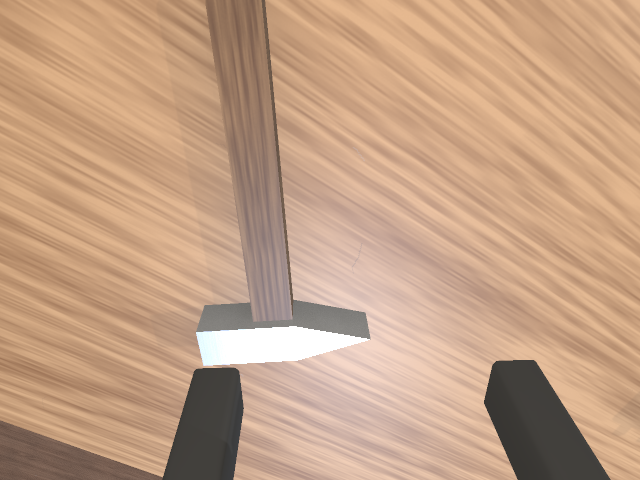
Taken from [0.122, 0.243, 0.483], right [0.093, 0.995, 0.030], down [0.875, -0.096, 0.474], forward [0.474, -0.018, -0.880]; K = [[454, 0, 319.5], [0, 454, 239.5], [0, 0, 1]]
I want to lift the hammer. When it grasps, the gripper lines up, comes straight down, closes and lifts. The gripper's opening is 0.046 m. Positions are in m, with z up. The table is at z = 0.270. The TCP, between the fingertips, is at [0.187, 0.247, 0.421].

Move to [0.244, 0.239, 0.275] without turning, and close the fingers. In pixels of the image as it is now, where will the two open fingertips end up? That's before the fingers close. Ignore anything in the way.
[278, 257] and [364, 256]

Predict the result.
A finger hits the hammer on the way in.
